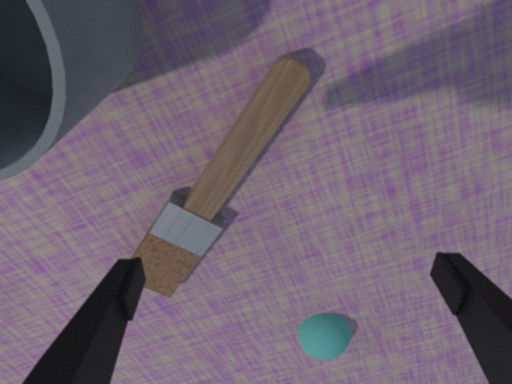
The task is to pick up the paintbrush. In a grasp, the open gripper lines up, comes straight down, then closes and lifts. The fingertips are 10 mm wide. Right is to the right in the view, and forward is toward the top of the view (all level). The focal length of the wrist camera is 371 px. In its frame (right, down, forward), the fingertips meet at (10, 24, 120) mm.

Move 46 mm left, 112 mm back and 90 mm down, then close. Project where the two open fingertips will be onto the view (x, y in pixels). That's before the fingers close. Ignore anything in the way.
(135, 297) and (270, 295)

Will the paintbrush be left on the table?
Yes.
